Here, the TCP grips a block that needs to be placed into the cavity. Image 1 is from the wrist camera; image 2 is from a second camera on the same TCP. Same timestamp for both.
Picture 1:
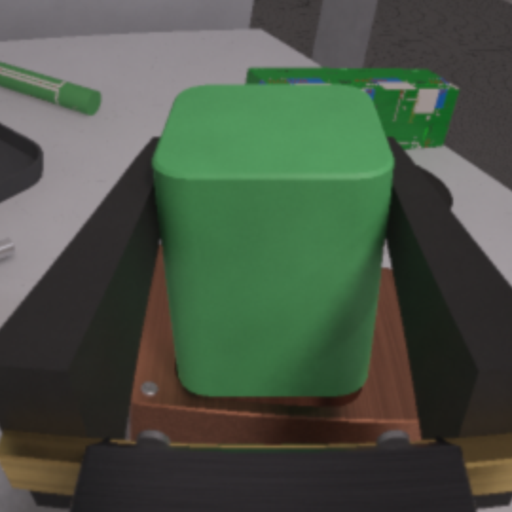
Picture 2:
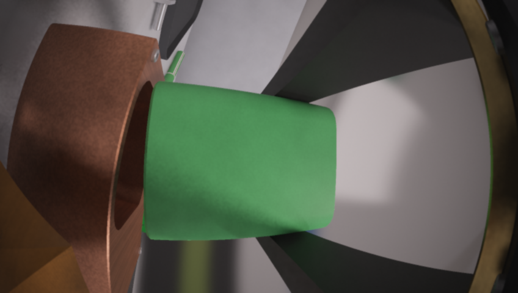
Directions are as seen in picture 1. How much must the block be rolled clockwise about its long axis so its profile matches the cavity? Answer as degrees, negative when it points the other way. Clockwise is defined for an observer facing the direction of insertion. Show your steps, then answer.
Across its leading end, its midline runs from [187, 331] to [358, 331]
Matched to the cavity, that would run from [187, 333] to [357, 328]
So it's rolled about 3° clockwise
Answer: -3
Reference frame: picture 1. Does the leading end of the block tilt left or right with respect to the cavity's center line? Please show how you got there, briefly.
Leading end at [273, 332]
50 mm back along its center line: [273, 199]
If it were straight, that would be at [302, 201]
The difference has a component of 29.2 px left
At about 3.62 px/mm, that's 29.2 / 3.62 = 8.1 mm
Its tail end leans asin(8.1 / 50) = 9° that way, so its leading end points right
Answer: right
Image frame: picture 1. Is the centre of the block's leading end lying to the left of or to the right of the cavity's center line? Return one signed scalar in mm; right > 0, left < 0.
+1.4
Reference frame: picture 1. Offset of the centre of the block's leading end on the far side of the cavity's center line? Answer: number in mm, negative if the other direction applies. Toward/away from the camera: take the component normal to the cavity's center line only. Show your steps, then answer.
Picture 1: leading end at [273, 332], cavity at [268, 335]
Picture 2: leading end at [155, 160], cavity at [139, 155]
Let g be the gap along the axis, d the offset away from picture 1's camera, and s the offset to the right in picture 1
s ≈ 1.4 mm
In picture 1 it looks 1.4 mm out along the axis: 0.73 g + 0.68 d = 1.4
In picture 2 it looks 7.3 mm out along the axis: 0.98 g + 0.2 d - 0.03 s = 7.3
Solving: g = 9.1 mm, d = -7.7 mm
Answer: -7.7
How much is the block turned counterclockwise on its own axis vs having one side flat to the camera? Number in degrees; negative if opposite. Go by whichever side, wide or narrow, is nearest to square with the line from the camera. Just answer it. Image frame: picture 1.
0
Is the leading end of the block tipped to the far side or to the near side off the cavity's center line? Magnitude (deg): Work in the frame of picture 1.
far side, 1°
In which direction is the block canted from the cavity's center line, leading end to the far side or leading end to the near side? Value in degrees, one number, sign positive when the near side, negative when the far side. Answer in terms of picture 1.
-1
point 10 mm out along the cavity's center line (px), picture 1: [272, 314]
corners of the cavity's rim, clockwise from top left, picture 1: [184, 271], [343, 287], [367, 408], [171, 394]
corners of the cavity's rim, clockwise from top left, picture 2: [146, 71], [161, 107], [141, 201], [112, 239]
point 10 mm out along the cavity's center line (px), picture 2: [159, 160]
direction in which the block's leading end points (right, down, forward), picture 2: [-0.93, -0.07, -0.37]
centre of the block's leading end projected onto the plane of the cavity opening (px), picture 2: [136, 155]
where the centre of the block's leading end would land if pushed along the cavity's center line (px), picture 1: [268, 351]
